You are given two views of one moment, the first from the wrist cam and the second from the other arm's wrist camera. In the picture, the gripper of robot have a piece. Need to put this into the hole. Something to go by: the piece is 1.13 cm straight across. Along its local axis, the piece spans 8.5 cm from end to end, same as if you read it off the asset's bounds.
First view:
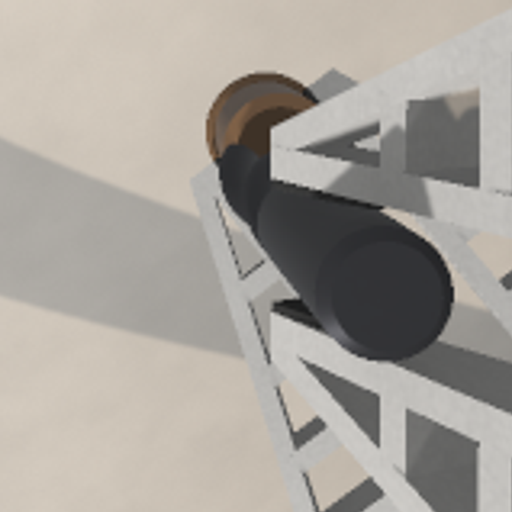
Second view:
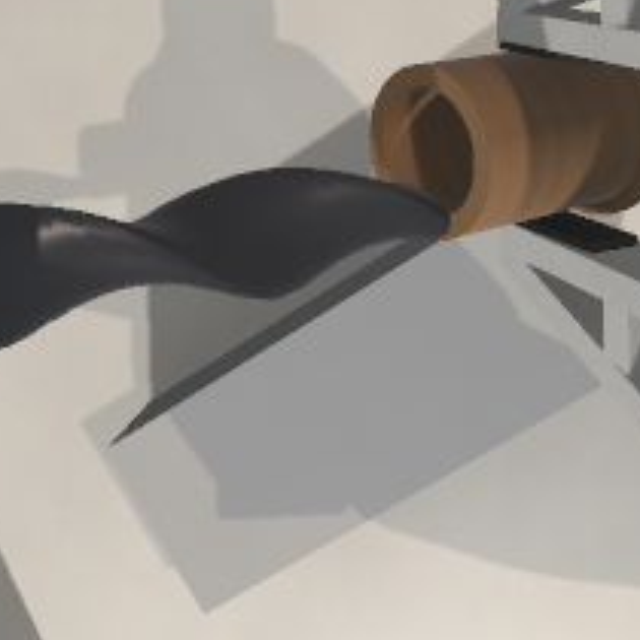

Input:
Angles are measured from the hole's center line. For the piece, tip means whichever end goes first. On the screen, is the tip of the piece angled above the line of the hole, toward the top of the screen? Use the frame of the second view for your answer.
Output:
No
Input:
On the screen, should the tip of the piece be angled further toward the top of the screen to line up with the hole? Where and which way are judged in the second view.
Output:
Yes
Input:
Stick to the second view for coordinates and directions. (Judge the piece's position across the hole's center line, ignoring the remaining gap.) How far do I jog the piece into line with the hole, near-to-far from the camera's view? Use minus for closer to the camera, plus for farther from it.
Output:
-1.9 mm
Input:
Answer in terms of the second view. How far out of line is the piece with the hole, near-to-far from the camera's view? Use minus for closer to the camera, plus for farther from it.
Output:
+1.9 mm
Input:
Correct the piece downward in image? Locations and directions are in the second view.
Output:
No
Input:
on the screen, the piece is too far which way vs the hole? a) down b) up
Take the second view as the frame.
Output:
a
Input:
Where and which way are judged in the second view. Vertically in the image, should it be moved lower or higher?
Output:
Higher
